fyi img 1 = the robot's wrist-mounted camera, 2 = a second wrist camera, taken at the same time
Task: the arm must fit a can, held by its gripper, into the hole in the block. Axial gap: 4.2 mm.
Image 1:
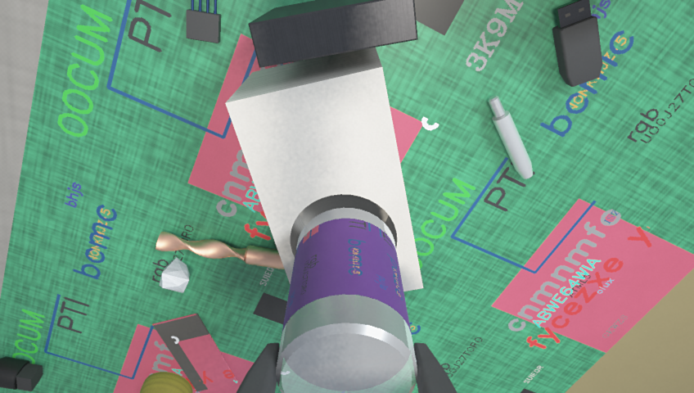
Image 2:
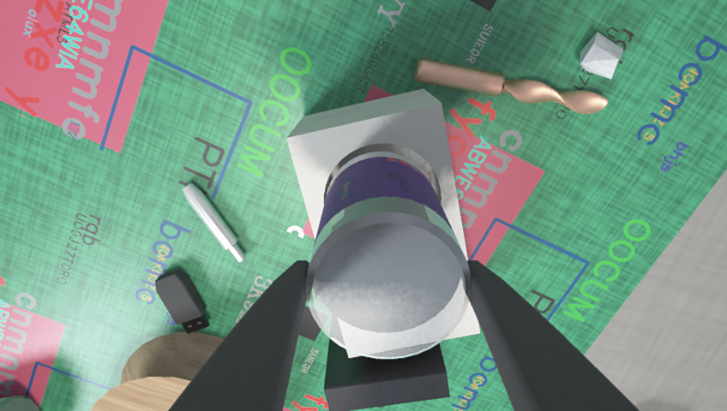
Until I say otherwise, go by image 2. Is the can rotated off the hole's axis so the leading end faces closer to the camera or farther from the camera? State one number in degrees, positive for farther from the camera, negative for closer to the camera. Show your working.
If it were straight, the can would be seen about 19° from end-on
It's seen about 19° from end-on
Its rear end leans 19 - 19 = 0°
Final answer: 0
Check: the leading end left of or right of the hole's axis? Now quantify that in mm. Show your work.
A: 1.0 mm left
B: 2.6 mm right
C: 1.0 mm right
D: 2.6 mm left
Leading end at [380, 203], hole at [382, 201]
Gap along the axis ≈ 4.2 mm
Pushed straight in, it lands at [379, 199]
Its miss has a component of 2.4 px left
Scale that way ≈ 2.42 px/mm
Offset = 2.4 / 2.42 = 1.0 mm
Final answer: A
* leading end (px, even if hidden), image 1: [346, 248]
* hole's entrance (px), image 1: [343, 241]
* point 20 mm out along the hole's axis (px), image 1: [343, 268]
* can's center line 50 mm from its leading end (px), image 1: [346, 328]
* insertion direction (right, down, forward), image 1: [0.00, -0.46, 0.89]
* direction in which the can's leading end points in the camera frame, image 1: [0.00, -0.46, 0.89]
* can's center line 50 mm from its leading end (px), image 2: [385, 256]
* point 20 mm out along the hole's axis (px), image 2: [384, 218]
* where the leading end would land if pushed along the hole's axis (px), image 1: [346, 243]
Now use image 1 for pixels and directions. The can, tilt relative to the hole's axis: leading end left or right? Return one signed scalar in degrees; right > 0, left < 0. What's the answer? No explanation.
0
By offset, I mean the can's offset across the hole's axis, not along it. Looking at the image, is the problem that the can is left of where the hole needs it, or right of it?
It's right of it.
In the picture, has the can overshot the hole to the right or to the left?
It has overshot to the right.
